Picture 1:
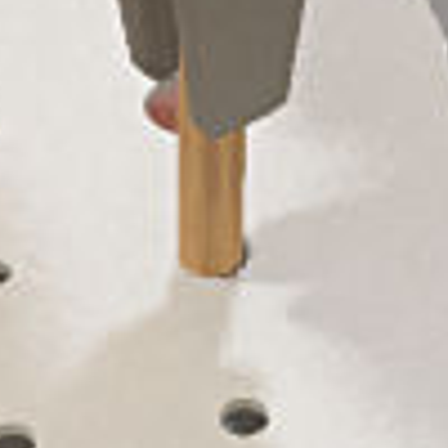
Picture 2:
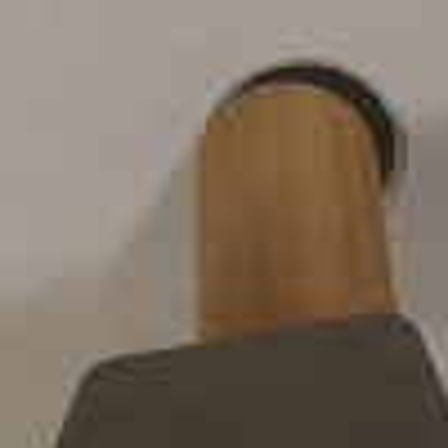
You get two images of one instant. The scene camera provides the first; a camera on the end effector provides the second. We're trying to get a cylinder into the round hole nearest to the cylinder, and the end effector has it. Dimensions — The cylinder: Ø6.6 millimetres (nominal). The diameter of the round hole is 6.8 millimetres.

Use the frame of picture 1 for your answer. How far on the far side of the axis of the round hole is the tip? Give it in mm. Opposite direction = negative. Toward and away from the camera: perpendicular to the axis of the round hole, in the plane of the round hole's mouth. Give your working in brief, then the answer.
Picture 1: tip at (209,252), round hole at (215,251)
Picture 2: tip at (285,165), round hole at (304,155)
Let g be the gap along the axis, d the offset away from picture 1's camera, and s the offset to the right in picture 1
s ≈ -0.5 mm
In picture 1 it looks -0.2 mm out along the axis: 0.7 g + 0.71 d = -0.2
In picture 2 it looks 0.3 mm out along the axis: 0.39 g - 0.82 d + 0.41 s = 0.3
Solving: g = 0.2 mm, d = -0.5 mm
Answer: -0.5
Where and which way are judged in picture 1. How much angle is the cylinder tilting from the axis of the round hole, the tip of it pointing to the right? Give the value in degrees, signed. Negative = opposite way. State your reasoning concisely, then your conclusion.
Tip at (209,252)
10 mm back along its center line: (211,182)
If it were straight, that would be at (208,180)
The difference has a component of 2.4 px to the right
At about 10.31 px/mm, that's 2.4 / 10.31 = 0.2 mm
Its tail end leans asin(0.2 / 10) = 1° that way, so its tip points to the left
Answer: -1
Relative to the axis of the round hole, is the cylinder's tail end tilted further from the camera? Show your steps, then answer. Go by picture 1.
If it were straight, the cylinder would be seen about 44° from end-on
It's seen about 43° from end-on
Its tail end leans 44 - 43 = 1° nearer to the camera, so its tip points further from the camera
Answer: no
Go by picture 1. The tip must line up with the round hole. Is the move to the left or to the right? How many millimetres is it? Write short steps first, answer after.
Tip at (209,252), round hole at (215,251)
Gap along the axis ≈ 0.3 mm
Pushed straight in, it lands at (209,254)
Its miss has a component of 5.2 px to the left
Scale that way ≈ 10.04 px/mm
Offset = 5.2 / 10.04 = 0.5 mm
Answer: 0.5 mm right
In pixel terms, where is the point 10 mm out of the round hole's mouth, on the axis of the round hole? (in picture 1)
(214,179)
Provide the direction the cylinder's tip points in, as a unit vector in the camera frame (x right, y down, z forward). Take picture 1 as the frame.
[-0.03, 0.73, 0.68]
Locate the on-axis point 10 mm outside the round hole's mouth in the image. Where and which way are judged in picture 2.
(312,277)
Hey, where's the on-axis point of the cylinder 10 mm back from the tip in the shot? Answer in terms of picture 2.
(295,297)
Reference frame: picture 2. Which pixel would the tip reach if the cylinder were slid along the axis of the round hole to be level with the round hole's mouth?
(285,162)
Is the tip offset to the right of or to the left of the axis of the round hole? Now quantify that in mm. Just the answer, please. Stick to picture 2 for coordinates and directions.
0.7 mm left
